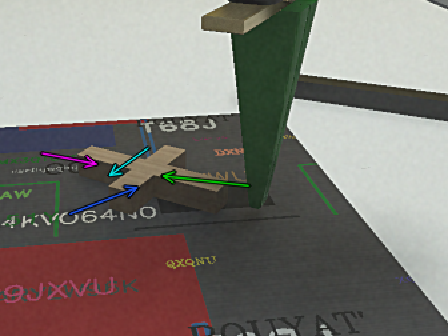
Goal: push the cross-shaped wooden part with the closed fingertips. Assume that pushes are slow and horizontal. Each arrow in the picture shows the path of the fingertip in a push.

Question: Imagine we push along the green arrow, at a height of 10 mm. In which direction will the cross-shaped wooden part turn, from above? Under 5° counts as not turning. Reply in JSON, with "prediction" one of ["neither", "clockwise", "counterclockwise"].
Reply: {"prediction": "clockwise"}
